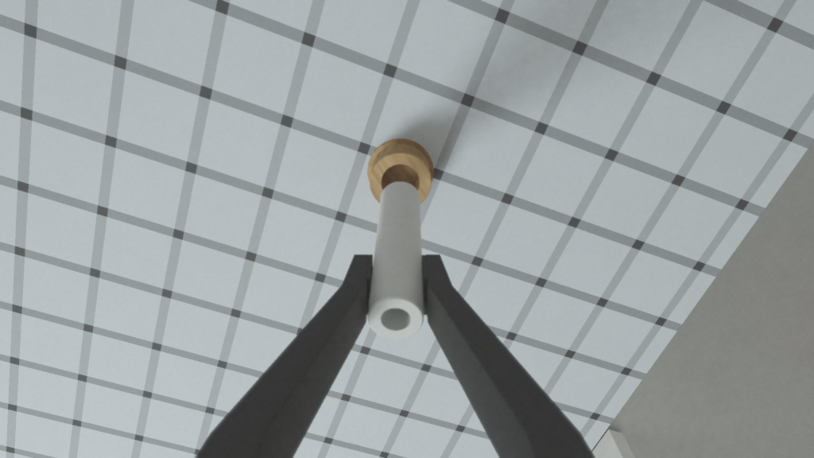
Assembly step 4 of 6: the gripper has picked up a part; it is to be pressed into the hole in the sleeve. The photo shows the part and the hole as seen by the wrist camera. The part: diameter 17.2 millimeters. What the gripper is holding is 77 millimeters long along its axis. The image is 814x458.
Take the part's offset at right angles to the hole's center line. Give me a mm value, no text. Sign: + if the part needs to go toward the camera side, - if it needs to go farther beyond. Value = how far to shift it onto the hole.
1.0

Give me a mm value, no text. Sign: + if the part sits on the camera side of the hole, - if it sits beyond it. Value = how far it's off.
-1.0

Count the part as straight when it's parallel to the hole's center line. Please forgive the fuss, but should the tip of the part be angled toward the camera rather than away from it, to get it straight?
No

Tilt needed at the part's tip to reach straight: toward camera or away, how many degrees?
Away, 7°
